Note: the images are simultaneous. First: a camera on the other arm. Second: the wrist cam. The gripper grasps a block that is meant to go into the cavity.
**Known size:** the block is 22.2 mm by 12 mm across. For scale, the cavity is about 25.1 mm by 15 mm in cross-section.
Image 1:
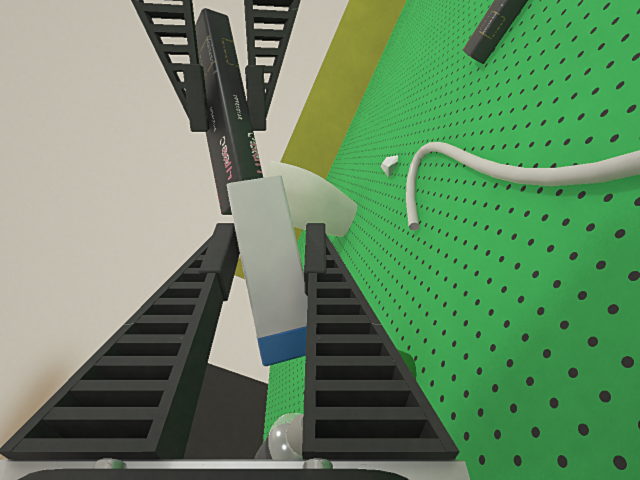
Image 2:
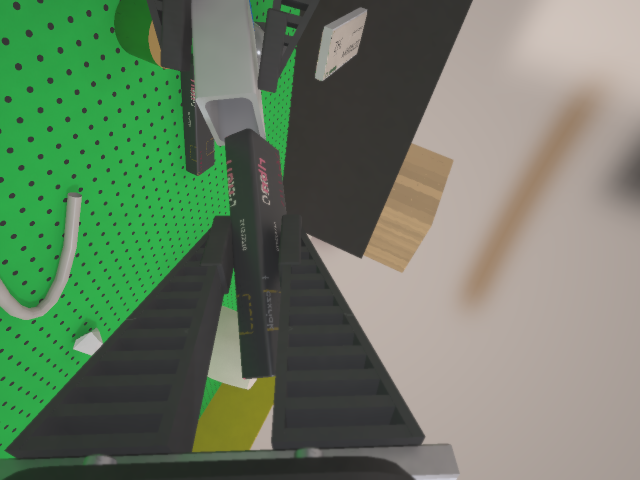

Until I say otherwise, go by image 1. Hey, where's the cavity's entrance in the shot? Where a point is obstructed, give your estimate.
(254, 193)

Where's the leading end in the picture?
(243, 206)

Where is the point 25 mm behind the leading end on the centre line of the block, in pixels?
(232, 150)

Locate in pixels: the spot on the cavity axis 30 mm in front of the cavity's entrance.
(238, 120)

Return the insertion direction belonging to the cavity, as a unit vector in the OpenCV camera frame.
[0.23, 0.96, -0.16]

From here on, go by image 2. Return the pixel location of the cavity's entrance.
(234, 122)

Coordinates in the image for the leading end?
(253, 144)

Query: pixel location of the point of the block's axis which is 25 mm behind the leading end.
(259, 205)

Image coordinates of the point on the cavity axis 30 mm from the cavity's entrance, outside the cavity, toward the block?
(241, 203)

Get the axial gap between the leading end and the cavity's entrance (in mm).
0.4

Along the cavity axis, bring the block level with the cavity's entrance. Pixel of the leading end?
(253, 143)

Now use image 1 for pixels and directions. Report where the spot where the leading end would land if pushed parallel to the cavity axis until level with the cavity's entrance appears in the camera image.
(244, 207)

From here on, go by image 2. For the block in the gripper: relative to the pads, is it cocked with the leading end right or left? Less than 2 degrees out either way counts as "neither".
left

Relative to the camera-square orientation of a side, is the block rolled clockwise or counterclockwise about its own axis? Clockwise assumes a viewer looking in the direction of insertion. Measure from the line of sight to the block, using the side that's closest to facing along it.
counterclockwise

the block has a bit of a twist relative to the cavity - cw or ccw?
ccw

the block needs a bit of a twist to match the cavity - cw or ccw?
cw

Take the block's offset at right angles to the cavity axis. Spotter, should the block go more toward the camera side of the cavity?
Yes

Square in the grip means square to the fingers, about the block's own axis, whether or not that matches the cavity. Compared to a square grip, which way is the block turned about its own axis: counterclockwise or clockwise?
counterclockwise

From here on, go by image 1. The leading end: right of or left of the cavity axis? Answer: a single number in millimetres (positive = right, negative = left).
-5.0

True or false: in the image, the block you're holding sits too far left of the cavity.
True
